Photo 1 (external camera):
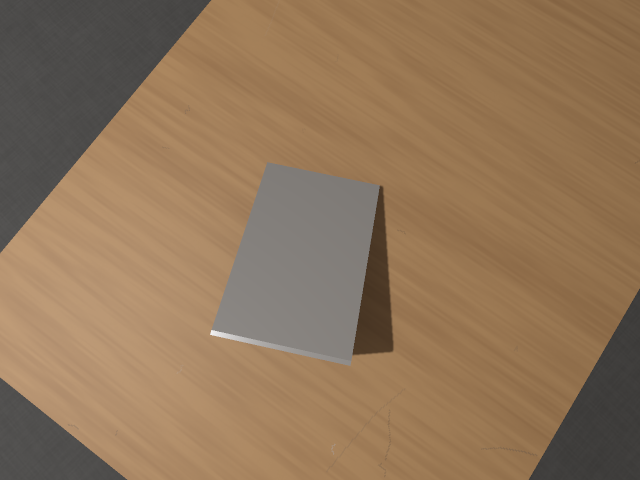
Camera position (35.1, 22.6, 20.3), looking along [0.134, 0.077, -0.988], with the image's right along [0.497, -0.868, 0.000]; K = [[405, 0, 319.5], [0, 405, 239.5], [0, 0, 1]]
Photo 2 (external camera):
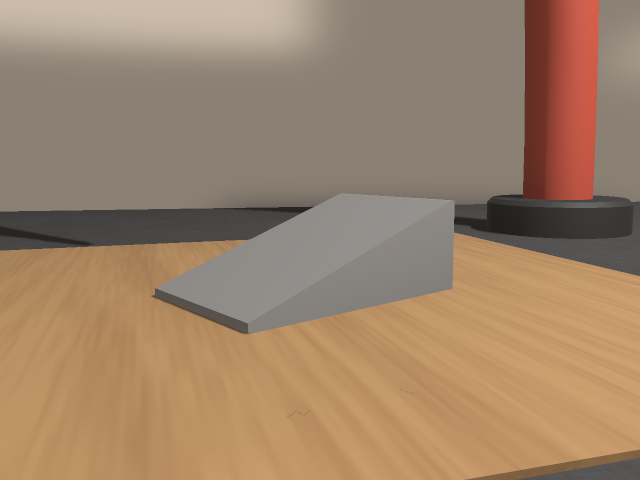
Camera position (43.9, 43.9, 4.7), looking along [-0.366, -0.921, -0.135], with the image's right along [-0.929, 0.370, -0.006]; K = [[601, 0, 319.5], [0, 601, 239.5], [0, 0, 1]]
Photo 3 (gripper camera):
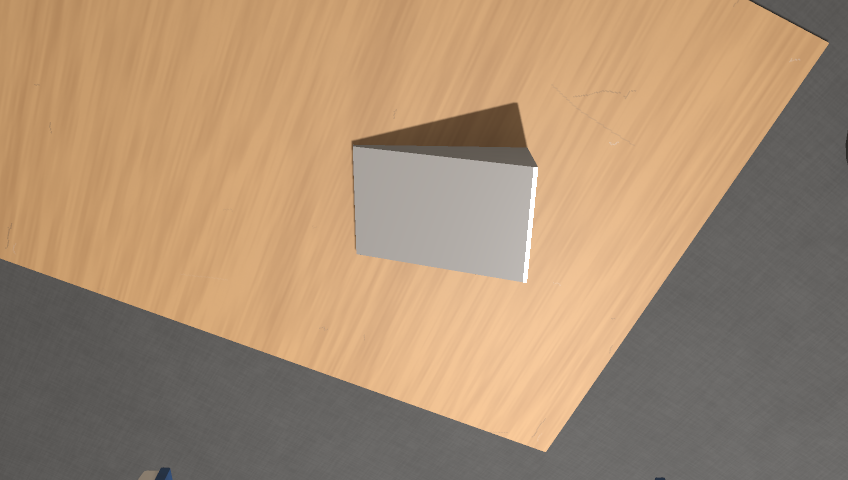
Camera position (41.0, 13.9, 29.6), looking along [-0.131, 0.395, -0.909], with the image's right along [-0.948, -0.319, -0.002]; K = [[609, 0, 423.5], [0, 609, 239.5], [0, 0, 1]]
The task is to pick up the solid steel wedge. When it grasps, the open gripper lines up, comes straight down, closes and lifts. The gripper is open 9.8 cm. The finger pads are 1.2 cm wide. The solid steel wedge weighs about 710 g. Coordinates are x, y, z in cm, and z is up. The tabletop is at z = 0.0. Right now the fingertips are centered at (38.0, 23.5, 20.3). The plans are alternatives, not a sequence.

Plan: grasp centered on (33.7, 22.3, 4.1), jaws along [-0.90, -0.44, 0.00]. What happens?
The fingers miss it, and close on air.

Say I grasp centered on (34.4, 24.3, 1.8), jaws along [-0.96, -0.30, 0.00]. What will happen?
It slips out of the fingers as they lift.
